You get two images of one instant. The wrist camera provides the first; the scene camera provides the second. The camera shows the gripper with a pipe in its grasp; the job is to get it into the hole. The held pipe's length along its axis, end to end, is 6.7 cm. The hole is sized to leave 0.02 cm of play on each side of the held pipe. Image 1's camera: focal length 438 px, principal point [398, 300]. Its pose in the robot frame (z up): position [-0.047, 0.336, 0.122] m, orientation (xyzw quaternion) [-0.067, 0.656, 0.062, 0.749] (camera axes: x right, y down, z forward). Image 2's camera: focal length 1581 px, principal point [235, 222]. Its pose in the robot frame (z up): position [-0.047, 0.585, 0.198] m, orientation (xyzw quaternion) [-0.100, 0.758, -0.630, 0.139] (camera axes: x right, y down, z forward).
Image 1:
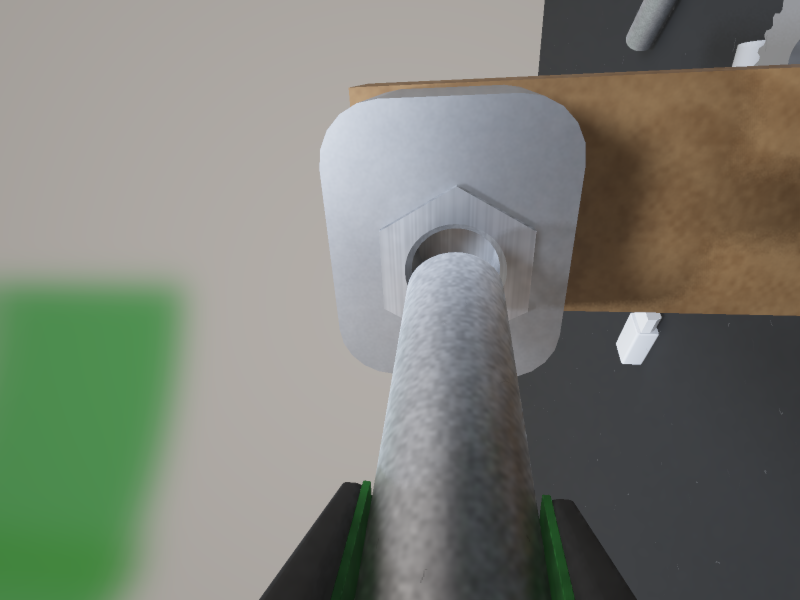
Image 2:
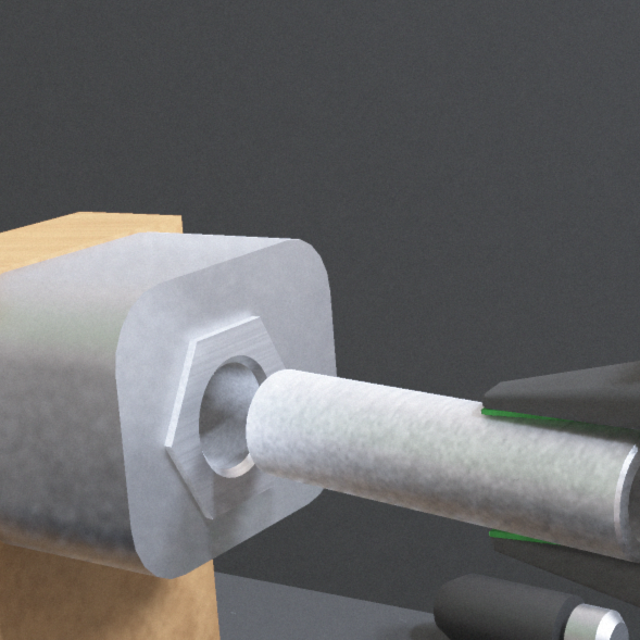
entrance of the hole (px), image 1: [455, 272]
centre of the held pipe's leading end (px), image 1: [454, 294]
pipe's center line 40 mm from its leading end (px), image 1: [452, 501]
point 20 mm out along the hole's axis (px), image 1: [453, 324]
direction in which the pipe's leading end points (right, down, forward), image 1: [0.11, -0.58, 0.81]
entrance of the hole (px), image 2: [236, 416]
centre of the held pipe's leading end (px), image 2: [283, 422]
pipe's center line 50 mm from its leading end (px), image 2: [544, 476]
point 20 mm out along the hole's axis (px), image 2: [336, 429]
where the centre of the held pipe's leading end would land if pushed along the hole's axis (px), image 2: [236, 416]
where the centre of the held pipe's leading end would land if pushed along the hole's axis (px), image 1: [455, 272]
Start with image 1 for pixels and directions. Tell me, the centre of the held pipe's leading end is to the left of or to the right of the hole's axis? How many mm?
0.0 mm
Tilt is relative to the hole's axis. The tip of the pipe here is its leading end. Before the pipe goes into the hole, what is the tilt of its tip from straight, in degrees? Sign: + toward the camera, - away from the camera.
+7°
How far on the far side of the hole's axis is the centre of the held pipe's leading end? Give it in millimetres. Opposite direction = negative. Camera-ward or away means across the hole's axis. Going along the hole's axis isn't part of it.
0.0
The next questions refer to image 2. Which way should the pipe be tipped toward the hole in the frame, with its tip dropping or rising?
dropping
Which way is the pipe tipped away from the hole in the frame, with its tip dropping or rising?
rising
